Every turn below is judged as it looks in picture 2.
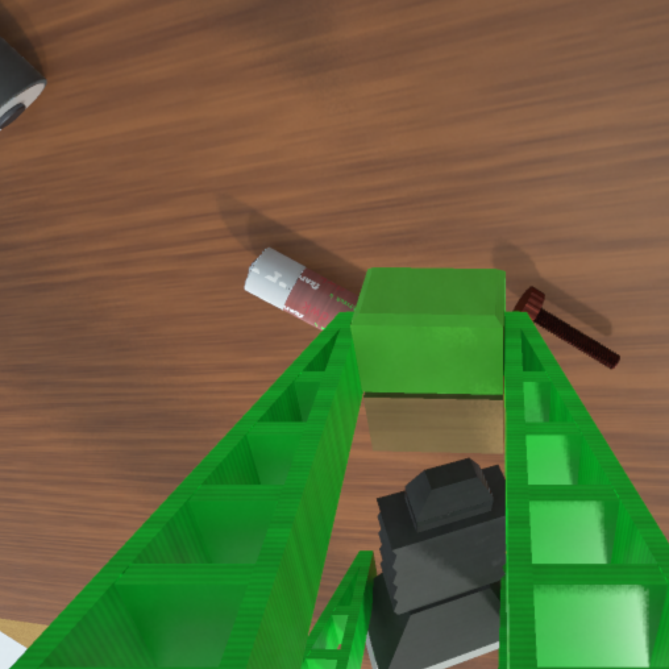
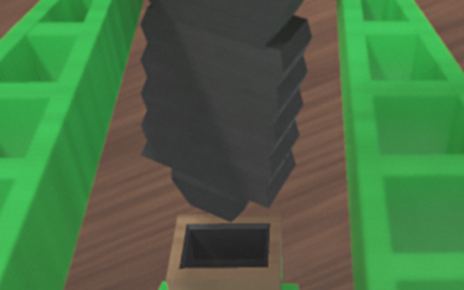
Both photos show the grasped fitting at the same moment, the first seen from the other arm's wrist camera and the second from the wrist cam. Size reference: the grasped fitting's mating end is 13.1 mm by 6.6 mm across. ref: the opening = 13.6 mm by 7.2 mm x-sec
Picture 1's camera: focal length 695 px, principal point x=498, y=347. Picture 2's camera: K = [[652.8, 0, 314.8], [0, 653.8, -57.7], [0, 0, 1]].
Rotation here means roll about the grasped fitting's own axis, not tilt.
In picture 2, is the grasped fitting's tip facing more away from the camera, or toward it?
away

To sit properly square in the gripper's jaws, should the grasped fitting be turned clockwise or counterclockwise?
counterclockwise
